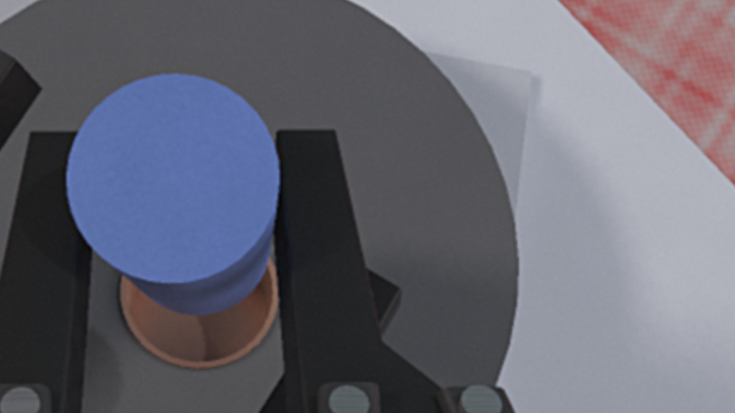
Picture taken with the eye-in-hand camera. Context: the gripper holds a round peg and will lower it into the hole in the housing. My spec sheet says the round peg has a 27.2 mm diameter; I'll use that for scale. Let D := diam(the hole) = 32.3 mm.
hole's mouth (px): [199, 289]
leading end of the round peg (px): [197, 242]
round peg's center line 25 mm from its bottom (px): [189, 220]
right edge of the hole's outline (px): [272, 292]
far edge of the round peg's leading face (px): [199, 170]
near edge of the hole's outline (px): [196, 361]
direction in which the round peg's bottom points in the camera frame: [0.07, 0.15, 0.99]
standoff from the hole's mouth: 38 mm
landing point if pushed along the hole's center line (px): [195, 297]
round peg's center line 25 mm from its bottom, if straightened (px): [198, 192]
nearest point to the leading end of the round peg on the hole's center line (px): [202, 233]

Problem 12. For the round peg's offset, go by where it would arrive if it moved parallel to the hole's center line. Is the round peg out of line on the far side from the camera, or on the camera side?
On the camera side, 2 mm.

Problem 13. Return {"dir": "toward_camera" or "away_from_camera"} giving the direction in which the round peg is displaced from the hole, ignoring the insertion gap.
{"dir": "toward_camera"}

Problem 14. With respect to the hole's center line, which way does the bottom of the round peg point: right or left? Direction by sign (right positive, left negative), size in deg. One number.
3

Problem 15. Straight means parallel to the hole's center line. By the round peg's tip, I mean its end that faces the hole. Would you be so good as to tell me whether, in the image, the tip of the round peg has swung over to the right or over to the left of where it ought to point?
It has swung 3° over to the right.

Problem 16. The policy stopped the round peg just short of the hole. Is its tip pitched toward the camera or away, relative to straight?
Its tip is pitched away from the camera.

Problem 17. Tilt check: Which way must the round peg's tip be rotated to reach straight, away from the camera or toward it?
The tip must be rotated 11° toward the camera.
